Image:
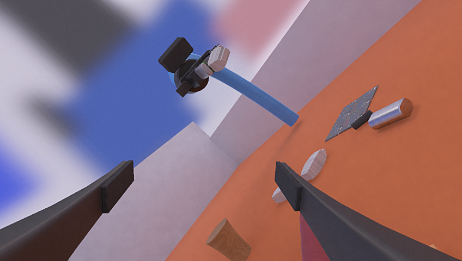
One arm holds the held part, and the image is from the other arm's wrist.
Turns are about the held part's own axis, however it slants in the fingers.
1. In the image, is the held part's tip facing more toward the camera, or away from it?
toward
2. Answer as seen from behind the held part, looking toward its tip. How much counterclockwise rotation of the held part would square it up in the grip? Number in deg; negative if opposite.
23
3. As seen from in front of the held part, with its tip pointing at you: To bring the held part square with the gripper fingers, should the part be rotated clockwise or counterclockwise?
clockwise
